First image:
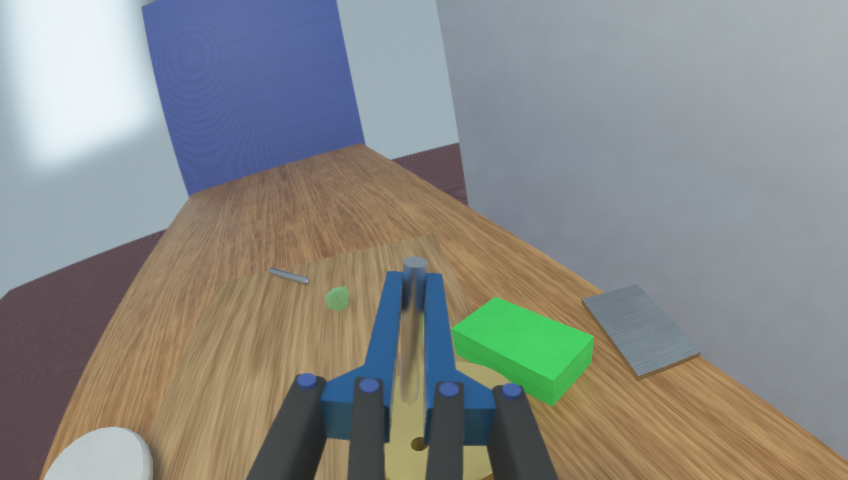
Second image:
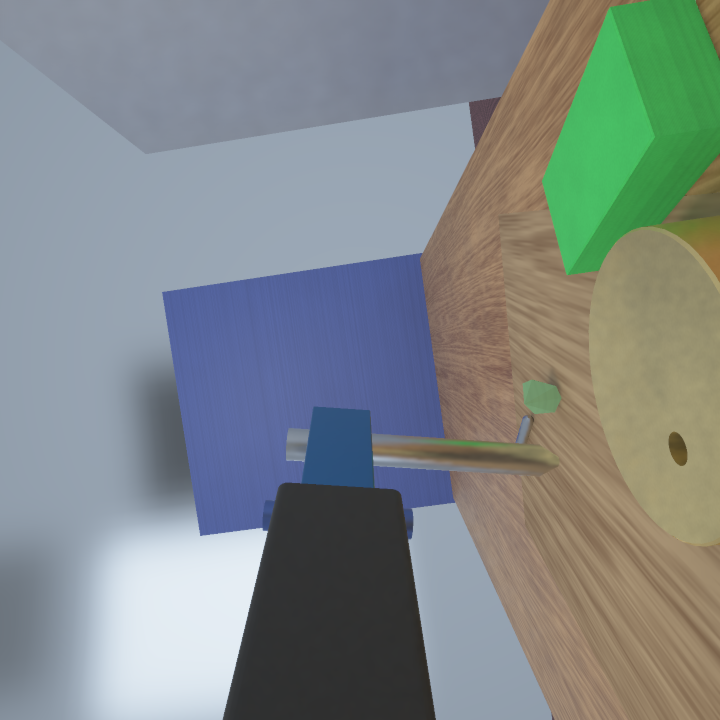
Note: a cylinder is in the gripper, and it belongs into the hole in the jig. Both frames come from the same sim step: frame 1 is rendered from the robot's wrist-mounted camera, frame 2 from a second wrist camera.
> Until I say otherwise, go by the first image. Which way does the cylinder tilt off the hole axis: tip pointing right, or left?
left
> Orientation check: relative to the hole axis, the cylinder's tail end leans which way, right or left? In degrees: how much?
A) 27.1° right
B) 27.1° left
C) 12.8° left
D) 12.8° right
D
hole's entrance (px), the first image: (419, 443)
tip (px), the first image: (408, 403)
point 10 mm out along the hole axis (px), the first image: (415, 432)
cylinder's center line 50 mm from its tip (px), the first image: (412, 314)
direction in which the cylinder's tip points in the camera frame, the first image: [-0.06, 0.92, 0.40]
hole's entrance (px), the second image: (677, 448)
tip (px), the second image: (557, 461)
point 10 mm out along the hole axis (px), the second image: (640, 453)
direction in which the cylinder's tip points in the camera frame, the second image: [1.00, 0.07, 0.04]
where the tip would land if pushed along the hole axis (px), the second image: (677, 445)
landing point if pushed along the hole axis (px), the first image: (421, 443)
